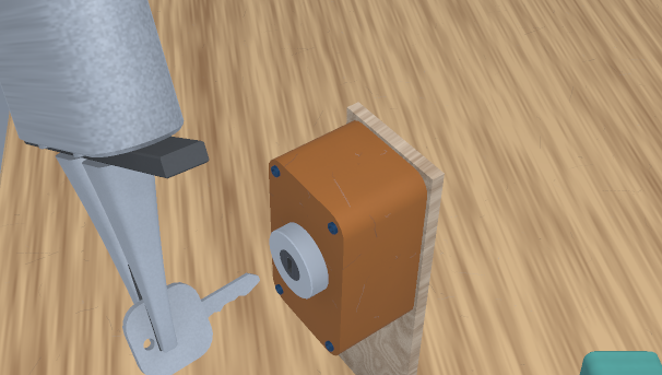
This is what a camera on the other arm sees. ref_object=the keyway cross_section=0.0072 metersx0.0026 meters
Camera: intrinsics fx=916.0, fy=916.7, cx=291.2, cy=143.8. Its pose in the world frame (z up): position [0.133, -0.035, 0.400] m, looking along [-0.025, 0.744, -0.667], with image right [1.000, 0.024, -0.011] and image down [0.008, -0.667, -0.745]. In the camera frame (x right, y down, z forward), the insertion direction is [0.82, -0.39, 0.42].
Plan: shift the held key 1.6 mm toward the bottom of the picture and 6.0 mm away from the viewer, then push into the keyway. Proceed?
Not yet. Tilt the held key's tail end 2 degrees toward the top of the picture, pivoting on its tip. Roll it 31 degrees clockwise, as seen from its tail end. Then make that move, and push it straight in.

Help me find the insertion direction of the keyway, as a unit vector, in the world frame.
[0.81, 0.59, 0.00]

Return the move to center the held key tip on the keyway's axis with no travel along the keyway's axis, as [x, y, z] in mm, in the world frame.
[-1.3, 1.8, -5.8]

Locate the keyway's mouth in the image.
(289, 265)

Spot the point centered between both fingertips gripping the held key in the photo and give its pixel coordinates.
(164, 346)

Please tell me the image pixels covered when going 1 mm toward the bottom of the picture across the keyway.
2.8

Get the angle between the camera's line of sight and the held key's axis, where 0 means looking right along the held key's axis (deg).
69

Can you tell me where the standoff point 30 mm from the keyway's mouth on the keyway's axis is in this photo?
(219, 303)

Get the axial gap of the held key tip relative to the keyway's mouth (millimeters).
15.2

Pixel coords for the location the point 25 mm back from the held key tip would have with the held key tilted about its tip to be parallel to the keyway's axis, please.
(196, 310)

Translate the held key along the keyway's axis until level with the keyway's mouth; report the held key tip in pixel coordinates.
(293, 258)

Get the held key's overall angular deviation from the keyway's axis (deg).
3
